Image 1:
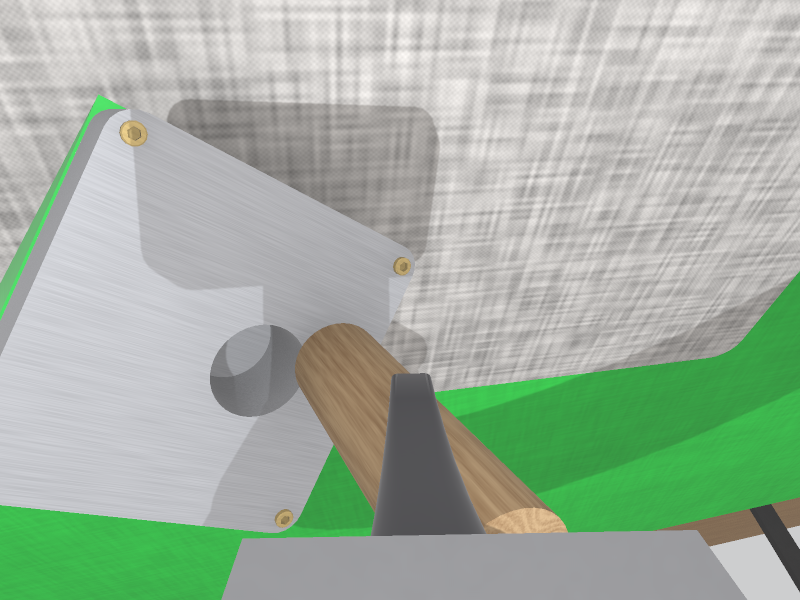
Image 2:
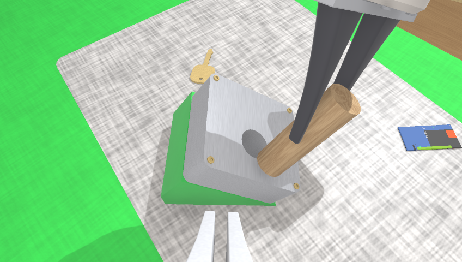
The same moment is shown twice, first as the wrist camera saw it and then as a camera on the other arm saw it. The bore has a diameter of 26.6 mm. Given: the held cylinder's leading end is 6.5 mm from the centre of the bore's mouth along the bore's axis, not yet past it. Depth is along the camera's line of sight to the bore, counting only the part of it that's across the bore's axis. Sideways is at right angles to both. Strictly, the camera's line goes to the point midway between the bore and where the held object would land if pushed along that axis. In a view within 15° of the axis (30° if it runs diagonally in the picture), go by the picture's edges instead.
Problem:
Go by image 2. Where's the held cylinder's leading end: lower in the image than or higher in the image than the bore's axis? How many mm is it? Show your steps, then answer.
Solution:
Leading end at (270, 163), bore at (254, 143)
Gap along the axis ≈ 6.5 mm
Pushed straight in, it lands at (264, 166)
Its miss has a component of 24.2 px down in the image
Scale that way ≈ 1.23 px/mm
Offset = 24.2 / 1.23 = 19.7 mm
Answer: lower, 19.7 mm

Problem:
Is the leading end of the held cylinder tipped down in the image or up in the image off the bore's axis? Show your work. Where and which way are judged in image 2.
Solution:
Leading end at (270, 163)
50 mm back along its center line: (310, 128)
If it were straight, that would be at (316, 136)
The difference has a component of 9.9 px up in the image
At about 1.47 px/mm, that's 9.9 / 1.47 = 6.7 mm
Its rear end leans asin(6.7 / 50) = 8° that way, so its leading end points down in the image
Answer: down
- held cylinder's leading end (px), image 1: (337, 364)
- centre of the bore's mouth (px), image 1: (259, 371)
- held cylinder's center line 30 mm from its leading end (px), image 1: (378, 414)
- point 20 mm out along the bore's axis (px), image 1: (287, 402)
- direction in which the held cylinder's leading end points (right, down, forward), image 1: [-0.41, -0.30, 0.86]
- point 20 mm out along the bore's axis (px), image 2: (270, 133)
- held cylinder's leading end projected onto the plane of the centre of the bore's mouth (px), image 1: (327, 356)
